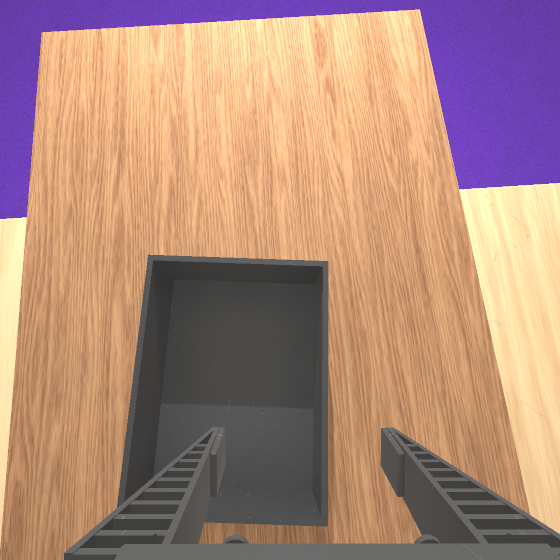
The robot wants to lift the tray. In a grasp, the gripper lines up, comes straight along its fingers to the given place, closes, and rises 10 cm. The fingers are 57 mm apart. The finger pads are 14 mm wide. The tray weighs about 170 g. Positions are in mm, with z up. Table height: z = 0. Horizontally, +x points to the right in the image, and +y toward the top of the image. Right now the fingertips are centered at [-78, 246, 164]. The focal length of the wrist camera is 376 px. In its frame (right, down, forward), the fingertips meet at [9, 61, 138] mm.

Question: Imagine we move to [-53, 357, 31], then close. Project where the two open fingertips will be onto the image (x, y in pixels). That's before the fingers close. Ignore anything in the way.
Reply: [284, 260] and [357, 260]

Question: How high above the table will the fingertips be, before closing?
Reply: 31 mm

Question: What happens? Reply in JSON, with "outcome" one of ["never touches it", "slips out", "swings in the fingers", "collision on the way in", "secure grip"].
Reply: {"outcome": "collision on the way in"}

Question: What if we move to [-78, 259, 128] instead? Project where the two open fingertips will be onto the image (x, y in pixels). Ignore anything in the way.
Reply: [236, 401] and [357, 401]

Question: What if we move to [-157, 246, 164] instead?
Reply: [11, 446] and [167, 446]

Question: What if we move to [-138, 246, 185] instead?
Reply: [23, 459] and [207, 459]

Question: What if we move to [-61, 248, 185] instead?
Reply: [271, 453] and [453, 453]

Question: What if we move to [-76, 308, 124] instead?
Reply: [244, 299] and [355, 300]

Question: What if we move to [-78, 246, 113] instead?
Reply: [238, 426] and [353, 427]

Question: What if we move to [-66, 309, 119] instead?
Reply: [265, 299] and [373, 300]

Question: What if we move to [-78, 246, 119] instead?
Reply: [237, 428] and [355, 428]
